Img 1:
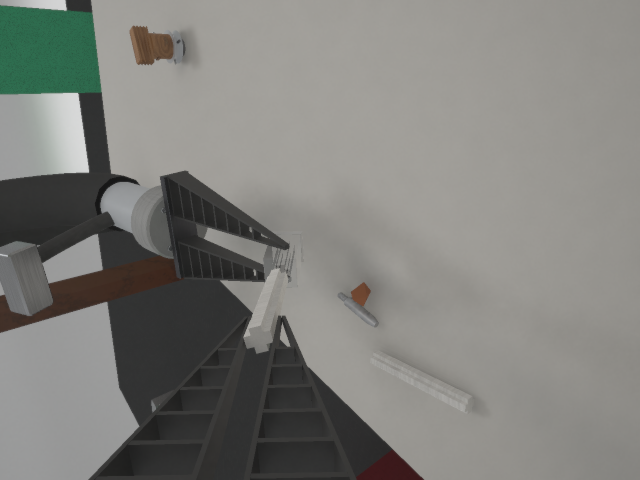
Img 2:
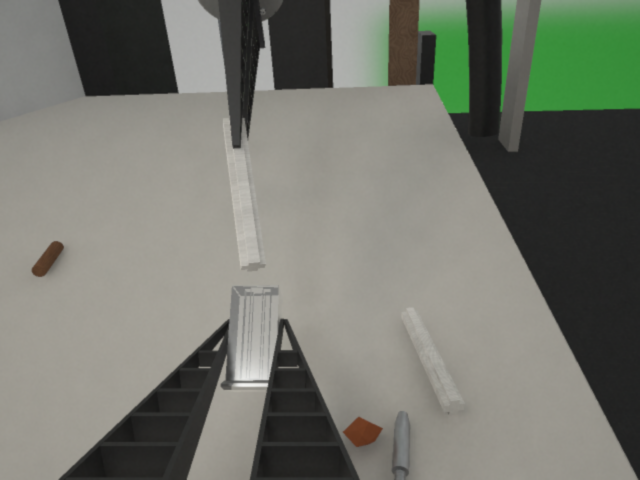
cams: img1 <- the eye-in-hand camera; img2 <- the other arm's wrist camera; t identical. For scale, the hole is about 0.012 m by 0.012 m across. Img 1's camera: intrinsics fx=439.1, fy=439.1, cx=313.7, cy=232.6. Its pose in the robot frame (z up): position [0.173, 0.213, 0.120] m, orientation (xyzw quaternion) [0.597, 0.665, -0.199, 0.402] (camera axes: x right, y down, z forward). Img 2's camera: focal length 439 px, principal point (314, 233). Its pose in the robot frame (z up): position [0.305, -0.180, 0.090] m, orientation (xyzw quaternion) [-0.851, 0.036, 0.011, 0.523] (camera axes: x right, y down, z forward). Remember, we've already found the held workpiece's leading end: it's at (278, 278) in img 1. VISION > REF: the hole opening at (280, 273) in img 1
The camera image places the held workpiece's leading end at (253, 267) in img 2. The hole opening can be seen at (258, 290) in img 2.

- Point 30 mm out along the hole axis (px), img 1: (275, 297)
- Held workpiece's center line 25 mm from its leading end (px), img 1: (273, 291)
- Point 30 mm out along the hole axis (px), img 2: (261, 231)
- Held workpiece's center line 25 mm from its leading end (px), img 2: (247, 220)
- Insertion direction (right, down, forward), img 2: [0.00, 0.93, -0.37]
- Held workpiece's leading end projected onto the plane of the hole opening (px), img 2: (252, 290)
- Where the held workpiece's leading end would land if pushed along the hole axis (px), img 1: (280, 269)
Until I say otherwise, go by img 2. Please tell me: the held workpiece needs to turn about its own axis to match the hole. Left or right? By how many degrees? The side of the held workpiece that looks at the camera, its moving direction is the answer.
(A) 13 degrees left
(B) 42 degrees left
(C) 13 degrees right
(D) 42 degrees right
A
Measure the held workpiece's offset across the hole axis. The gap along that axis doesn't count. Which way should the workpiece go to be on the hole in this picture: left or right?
right
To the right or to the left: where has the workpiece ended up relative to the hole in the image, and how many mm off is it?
To the left, 3.0 mm
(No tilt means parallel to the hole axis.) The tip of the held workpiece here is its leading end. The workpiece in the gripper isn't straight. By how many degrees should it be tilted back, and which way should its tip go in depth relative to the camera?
3°, tip away from the camera
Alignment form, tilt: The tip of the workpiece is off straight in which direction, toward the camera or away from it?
The tip is off straight by 3° toward the camera.
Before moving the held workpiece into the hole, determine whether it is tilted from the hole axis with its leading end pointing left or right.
Right
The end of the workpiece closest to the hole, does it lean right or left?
It leans right.
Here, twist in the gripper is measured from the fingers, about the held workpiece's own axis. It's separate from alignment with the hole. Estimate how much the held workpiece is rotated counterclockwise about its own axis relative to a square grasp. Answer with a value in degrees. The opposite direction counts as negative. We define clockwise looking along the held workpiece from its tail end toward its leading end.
13
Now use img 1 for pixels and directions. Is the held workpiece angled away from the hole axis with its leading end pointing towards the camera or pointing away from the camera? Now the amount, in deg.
10 degrees away
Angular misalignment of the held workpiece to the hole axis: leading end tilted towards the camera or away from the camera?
Away
